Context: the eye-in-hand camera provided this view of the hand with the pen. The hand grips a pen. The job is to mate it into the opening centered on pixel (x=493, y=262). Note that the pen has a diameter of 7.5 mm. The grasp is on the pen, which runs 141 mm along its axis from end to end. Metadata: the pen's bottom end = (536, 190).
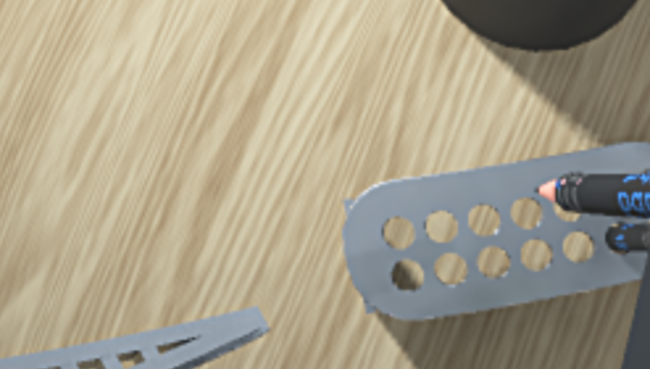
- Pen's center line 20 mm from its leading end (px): (583, 193)
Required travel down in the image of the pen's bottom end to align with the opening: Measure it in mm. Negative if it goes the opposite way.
16.9
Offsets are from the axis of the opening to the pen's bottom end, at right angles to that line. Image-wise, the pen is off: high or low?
High
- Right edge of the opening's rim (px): (510, 264)
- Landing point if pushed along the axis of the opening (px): (512, 205)
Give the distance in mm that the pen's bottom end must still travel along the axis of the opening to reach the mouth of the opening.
Hard to tell from nearly end-on: roughly 71 to 101 mm. A look from the side would settle it.
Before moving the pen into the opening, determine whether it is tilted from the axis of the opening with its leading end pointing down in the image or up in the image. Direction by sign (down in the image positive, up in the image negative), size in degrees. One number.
-3
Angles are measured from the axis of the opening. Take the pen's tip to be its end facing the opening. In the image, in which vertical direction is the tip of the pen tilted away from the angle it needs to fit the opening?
Up
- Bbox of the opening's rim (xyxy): [477, 246, 510, 278]
